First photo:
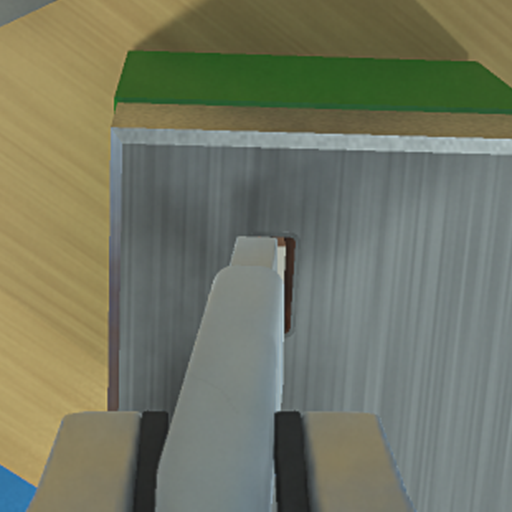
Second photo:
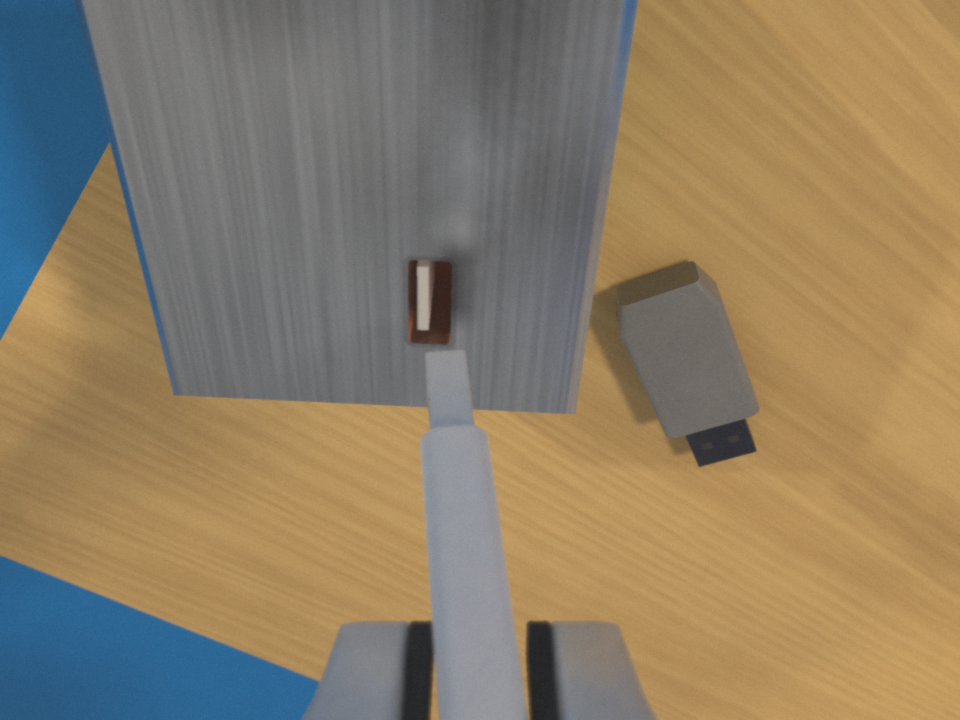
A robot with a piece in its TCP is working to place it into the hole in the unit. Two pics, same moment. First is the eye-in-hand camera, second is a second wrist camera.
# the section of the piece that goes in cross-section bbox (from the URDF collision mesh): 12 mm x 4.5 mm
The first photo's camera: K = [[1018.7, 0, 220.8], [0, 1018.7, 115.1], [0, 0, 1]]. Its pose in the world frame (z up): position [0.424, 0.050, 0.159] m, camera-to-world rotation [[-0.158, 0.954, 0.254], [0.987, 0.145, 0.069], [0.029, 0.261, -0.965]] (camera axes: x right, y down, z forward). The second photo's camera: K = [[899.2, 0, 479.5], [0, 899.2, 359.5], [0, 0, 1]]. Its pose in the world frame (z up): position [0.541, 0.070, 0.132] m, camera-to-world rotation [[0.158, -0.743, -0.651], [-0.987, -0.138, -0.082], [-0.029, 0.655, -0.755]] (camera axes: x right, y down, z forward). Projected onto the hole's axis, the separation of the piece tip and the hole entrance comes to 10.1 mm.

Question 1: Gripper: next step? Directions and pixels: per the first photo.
Tilt the piece's back end 7° right and 4° to the far side, pivoting on its tip. Twist it 2° clockwise, as seen from its back end. Move the piece 2 mm right and 5 mm to the far side. Then push it straight in.
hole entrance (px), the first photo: (271, 285)
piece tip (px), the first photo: (256, 287)
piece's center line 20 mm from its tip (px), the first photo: (242, 368)
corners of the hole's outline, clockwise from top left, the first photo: (252, 236), (295, 237), (289, 333), (247, 332)
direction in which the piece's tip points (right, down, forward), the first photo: [0.10, -0.21, 0.97]
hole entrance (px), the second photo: (429, 303)
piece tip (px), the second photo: (446, 386)
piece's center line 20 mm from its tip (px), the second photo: (460, 529)
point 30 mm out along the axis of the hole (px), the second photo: (407, 493)
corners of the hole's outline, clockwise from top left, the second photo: (407, 259), (452, 261), (450, 344), (409, 342)
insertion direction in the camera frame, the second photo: [0.03, -0.66, 0.75]
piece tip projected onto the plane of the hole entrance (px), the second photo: (450, 332)
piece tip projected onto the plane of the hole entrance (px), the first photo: (251, 252)
